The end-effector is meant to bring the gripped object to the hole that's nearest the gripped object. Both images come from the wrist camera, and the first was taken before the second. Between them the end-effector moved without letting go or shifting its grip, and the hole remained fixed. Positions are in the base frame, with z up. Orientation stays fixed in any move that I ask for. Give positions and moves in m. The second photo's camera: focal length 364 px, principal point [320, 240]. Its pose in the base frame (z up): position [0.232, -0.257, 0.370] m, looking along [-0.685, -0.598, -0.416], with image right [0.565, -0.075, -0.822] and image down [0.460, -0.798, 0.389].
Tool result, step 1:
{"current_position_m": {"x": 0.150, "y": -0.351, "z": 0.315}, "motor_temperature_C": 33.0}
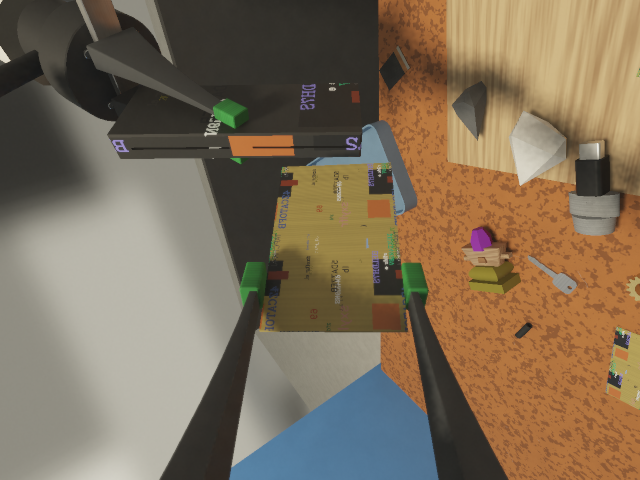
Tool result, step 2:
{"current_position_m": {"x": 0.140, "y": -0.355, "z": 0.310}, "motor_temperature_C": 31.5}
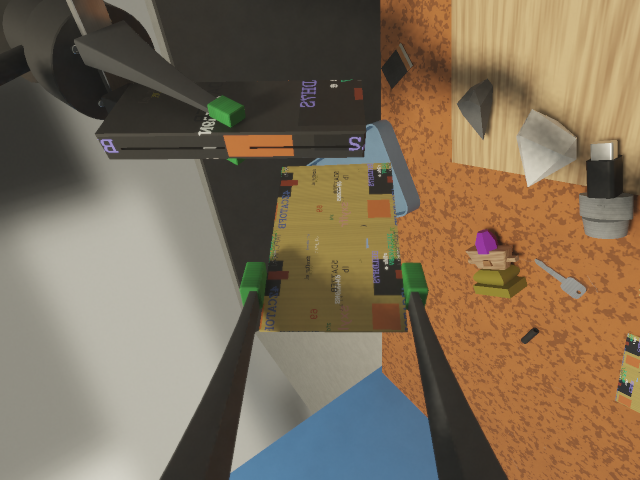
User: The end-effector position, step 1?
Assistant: {"x": 0.150, "y": -0.351, "z": 0.315}
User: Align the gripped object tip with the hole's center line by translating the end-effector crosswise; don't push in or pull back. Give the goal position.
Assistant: {"x": 0.131, "y": -0.351, "z": 0.324}
